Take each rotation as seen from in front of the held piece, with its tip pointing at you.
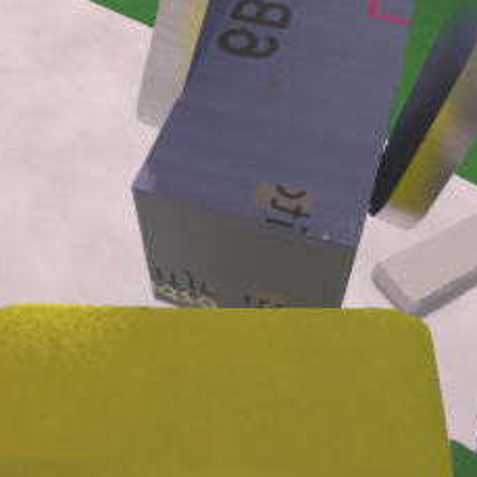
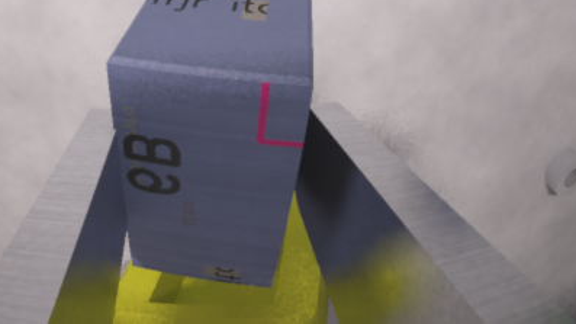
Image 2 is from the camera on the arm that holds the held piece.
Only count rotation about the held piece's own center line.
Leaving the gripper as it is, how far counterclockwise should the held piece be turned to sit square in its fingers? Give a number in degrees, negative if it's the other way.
-13.1

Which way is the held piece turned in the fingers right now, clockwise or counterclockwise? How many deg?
Counterclockwise, 13.1 degrees
